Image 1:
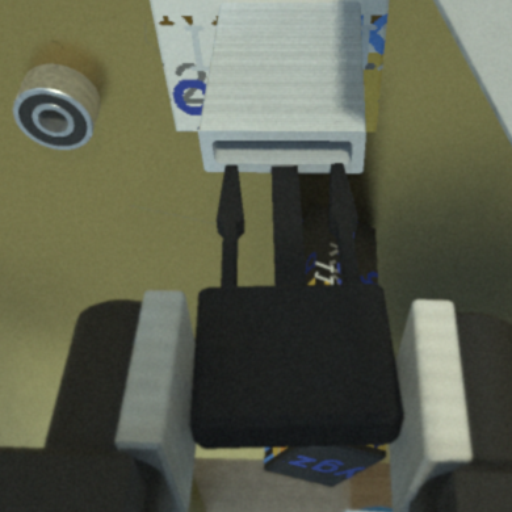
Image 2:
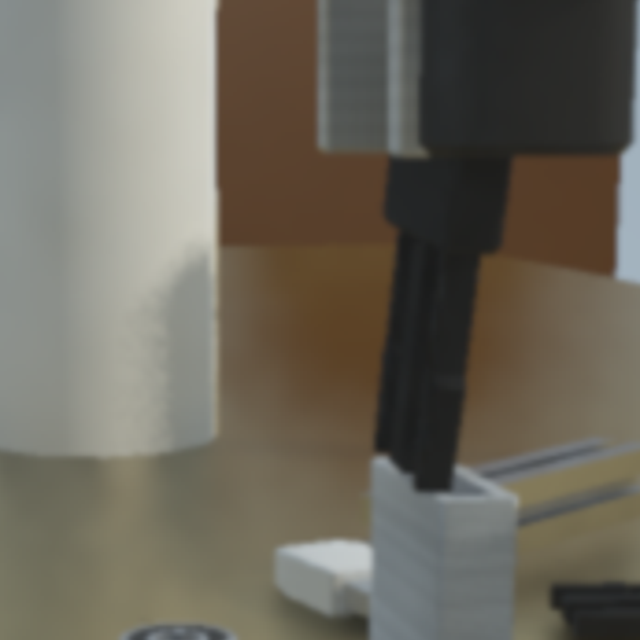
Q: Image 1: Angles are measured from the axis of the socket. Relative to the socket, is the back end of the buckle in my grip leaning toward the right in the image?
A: Yes
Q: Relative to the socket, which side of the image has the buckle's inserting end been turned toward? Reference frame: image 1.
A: Left
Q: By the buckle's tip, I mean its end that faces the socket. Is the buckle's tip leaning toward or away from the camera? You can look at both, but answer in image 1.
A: It's leaning away from the camera.
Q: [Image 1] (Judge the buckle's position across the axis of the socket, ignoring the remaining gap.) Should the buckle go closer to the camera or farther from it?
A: Closer
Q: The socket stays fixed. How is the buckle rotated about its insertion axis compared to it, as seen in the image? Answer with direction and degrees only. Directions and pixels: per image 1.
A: clockwise 2 degrees
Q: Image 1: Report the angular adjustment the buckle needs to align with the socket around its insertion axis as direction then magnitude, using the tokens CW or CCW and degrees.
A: CCW 2
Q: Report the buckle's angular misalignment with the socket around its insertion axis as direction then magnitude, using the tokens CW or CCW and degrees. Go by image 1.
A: CW 2
